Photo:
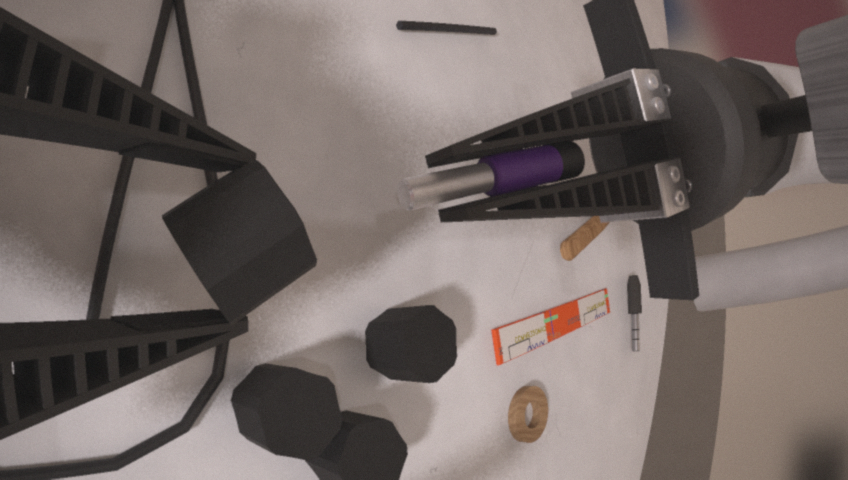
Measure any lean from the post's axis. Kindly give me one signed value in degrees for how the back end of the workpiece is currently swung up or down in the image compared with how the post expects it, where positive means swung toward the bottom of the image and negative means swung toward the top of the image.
+19°
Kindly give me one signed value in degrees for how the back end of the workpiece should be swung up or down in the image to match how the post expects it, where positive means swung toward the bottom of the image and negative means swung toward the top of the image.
-19°
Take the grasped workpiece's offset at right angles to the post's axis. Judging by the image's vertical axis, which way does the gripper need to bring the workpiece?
Down
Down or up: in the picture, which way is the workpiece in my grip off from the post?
up
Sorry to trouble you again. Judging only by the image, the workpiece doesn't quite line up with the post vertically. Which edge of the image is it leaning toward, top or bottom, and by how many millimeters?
Top, 2.5 mm
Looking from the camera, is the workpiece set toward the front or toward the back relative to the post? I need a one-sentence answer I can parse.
It is set toward the back.
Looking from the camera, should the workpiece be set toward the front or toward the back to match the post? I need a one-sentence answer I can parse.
It should be set toward the front.
